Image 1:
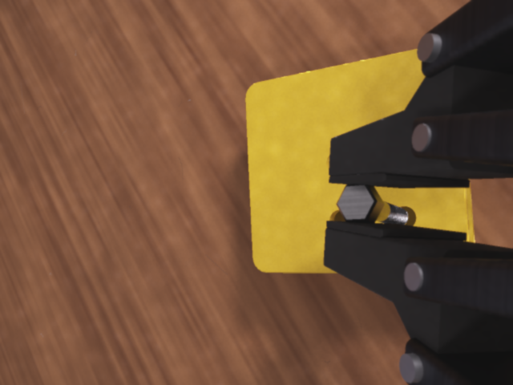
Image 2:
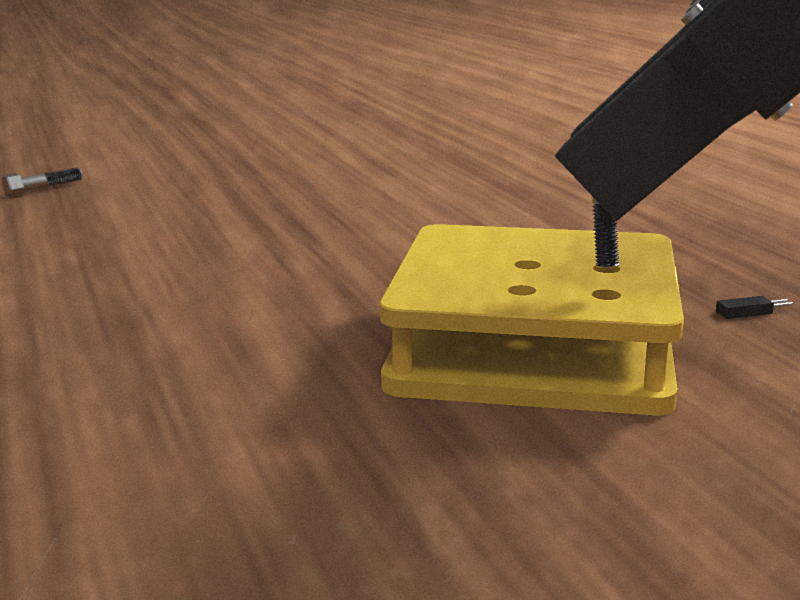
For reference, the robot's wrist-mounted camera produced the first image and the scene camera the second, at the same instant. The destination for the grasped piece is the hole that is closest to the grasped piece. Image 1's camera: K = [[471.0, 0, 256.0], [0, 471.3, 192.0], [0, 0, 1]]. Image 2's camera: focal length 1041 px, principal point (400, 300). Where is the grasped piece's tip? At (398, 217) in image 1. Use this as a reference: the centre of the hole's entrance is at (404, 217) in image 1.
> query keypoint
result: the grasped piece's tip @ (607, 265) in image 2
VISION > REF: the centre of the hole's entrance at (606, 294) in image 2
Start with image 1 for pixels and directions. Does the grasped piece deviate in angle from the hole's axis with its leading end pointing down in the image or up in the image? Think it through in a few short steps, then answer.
Leading end at (398, 217)
30 mm back along its center line: (359, 203)
If it were straight, that would be at (372, 218)
The difference has a component of 14.6 px up in the image
At about 4.08 px/mm, that's 14.6 / 4.08 = 3.6 mm
Its tail end leans asin(3.6 / 30) = 7° that way, so its leading end points down in the image
=> Down

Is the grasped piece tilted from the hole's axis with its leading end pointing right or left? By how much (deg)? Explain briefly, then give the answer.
Leading end at (398, 217)
30 mm back along its center line: (359, 203)
If it were straight, that would be at (372, 218)
The difference has a component of 13.8 px left
At about 4.04 px/mm, that's 13.8 / 4.04 = 3.4 mm
Its tail end leans asin(3.4 / 30) = 7° that way, so its leading end points right
=> Right, 7°

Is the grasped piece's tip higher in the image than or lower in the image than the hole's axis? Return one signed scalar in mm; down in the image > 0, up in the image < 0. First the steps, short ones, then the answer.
Leading end at (398, 217), hole at (404, 217)
Gap along the axis ≈ 7.6 mm
Pushed straight in, it lands at (403, 217)
Its miss has a component of 0.5 px up in the image
Scale that way ≈ 3.2 px/mm
Offset = 0.5 / 3.2 = 0.2 mm
=> -0.2

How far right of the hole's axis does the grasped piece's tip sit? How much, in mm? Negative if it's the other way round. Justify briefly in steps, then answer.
Leading end at (398, 217), hole at (404, 217)
Gap along the axis ≈ 7.6 mm
Pushed straight in, it lands at (403, 217)
Its miss has a component of 0.3 px left
Scale that way ≈ 3.28 px/mm
Offset = 0.3 / 3.28 = 0.1 mm
=> -0.1
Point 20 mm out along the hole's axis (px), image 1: (389, 218)
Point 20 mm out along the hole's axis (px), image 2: (610, 217)
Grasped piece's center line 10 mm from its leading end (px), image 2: (605, 225)
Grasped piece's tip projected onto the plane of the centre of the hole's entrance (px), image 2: (605, 294)
